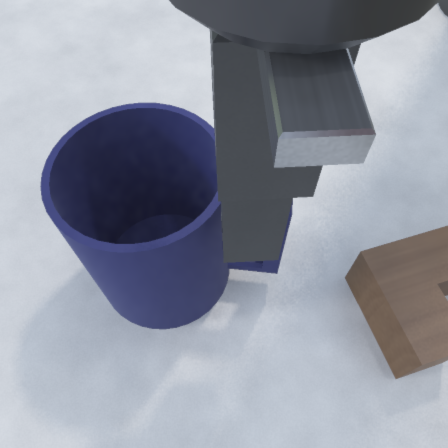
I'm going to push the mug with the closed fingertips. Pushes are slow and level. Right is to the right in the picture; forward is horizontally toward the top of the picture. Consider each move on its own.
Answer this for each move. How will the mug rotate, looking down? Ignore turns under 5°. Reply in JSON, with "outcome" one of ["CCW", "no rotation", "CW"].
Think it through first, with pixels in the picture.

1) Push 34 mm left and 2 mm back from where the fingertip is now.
Center of mass: (167, 234)
Path: (248, 244) to (163, 248)
Looking along the push, its line passes 31 mm left of the center of mass.
Pushing on the left turns it clockwise.
Answer: {"outcome": "CW"}

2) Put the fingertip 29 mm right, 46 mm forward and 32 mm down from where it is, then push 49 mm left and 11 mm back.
Center of mass: (167, 234)
Path: (299, 195) to (204, 213)
Looking along the push, its line passes 1 mm right of the center of mass.
That leaves almost no lever to turn it.
Answer: {"outcome": "no rotation"}
